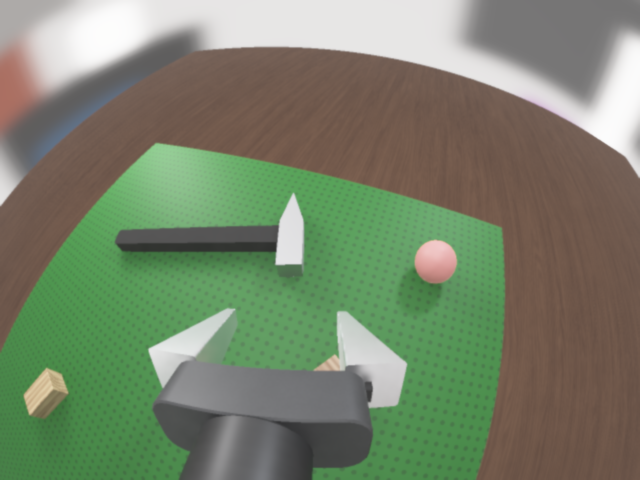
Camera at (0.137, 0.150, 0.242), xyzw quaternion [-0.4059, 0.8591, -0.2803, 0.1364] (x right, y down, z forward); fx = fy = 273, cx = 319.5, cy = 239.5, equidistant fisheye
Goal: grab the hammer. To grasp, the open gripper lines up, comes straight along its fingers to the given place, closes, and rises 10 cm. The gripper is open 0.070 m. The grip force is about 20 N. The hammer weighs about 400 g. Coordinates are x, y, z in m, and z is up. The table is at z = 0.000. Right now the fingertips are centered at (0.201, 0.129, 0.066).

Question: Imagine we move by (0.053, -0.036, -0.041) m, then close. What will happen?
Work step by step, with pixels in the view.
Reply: Open fingertips: (252, 268) and (326, 269)
Their height above the table: 0.025 m
Way in: clear.
Between the pads: nothing. They close 0.005 m short of it.
Answer: The fingers miss it, and close on air.
